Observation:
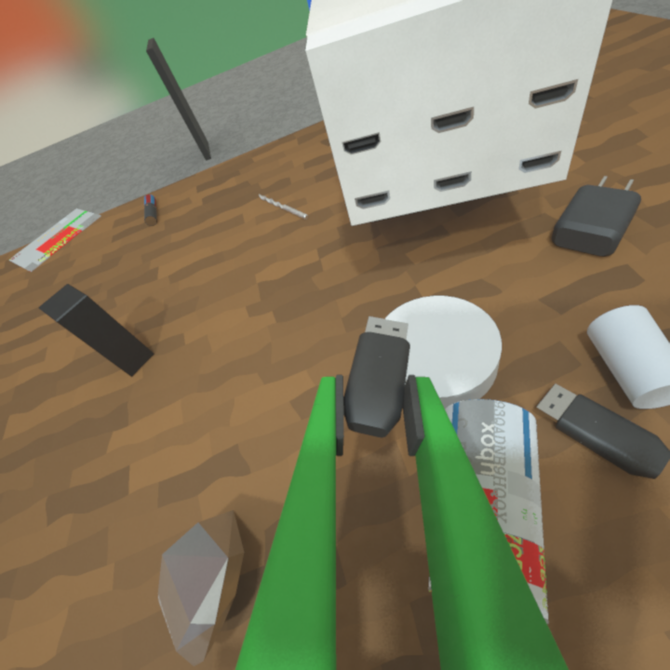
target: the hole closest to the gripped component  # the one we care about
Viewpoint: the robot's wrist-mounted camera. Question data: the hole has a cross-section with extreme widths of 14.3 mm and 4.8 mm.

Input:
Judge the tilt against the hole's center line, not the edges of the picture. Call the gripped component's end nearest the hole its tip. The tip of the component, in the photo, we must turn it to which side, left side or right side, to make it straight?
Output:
left
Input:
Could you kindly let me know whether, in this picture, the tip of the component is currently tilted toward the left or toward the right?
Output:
The tip is tilted toward the right.
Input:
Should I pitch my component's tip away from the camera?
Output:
No.
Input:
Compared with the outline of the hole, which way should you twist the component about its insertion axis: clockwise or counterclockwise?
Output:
Twist it counterclockwise.
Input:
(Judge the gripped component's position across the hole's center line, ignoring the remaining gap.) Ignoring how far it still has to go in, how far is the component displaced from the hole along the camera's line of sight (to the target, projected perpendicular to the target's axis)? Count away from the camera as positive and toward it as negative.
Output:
+3.8 mm
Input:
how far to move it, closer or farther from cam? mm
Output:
closer, 3.8 mm
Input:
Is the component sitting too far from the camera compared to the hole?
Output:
Yes
